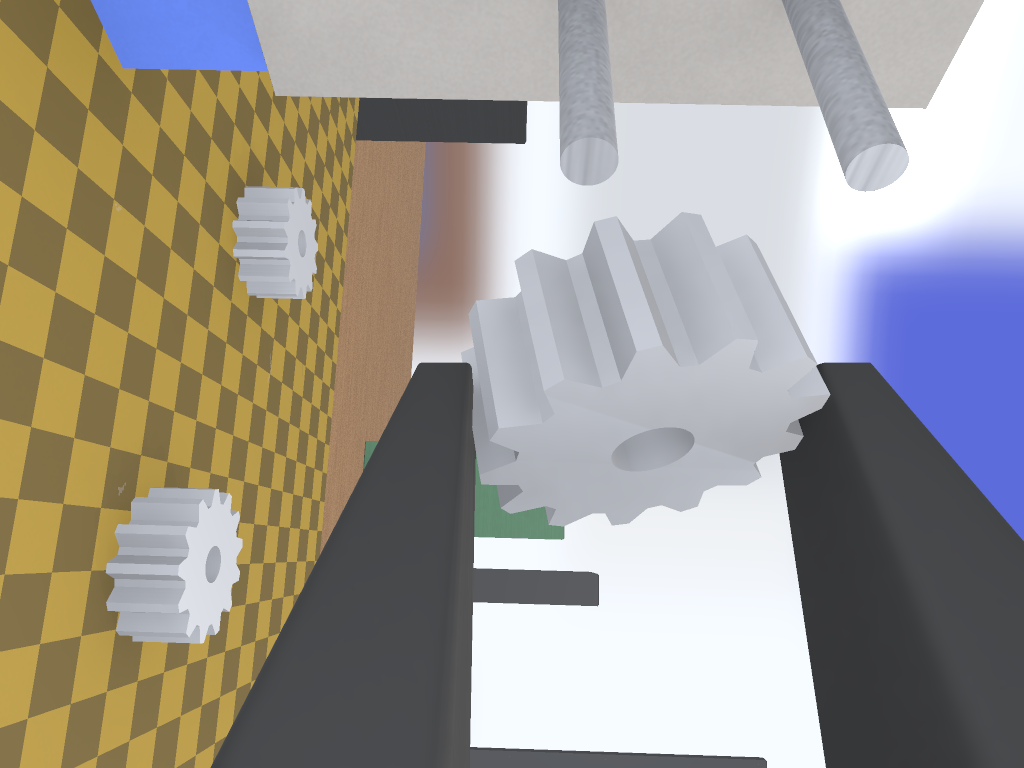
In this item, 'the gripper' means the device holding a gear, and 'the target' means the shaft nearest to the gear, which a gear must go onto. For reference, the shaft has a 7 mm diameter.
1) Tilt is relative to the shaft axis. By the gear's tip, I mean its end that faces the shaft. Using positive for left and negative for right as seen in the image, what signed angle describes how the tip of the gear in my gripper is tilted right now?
11°

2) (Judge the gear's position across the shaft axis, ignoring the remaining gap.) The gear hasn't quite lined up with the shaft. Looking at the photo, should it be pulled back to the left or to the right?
It should be pulled back to the left.

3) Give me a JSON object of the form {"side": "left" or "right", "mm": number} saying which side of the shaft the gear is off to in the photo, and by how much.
{"side": "right", "mm": 2}

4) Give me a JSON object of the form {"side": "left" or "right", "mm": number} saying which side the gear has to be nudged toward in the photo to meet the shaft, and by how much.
{"side": "left", "mm": 2}
